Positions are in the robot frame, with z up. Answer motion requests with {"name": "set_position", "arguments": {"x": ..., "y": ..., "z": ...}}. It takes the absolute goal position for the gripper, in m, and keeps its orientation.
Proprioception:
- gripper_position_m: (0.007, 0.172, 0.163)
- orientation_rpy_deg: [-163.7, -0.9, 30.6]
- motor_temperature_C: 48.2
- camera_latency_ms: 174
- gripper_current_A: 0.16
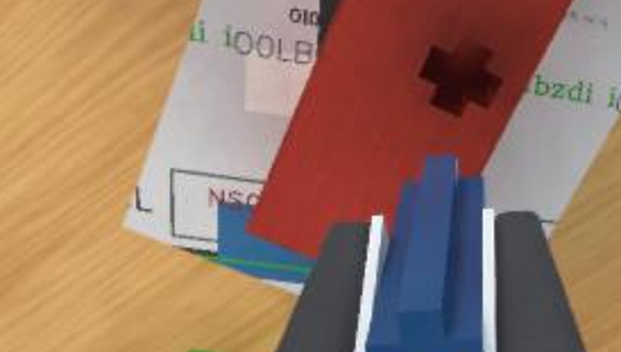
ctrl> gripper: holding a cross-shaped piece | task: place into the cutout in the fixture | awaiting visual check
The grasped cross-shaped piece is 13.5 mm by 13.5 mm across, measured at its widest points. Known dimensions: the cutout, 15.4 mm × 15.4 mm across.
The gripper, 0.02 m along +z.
{"name": "set_position", "arguments": {"x": 0.007, "y": 0.172, "z": 0.183}}
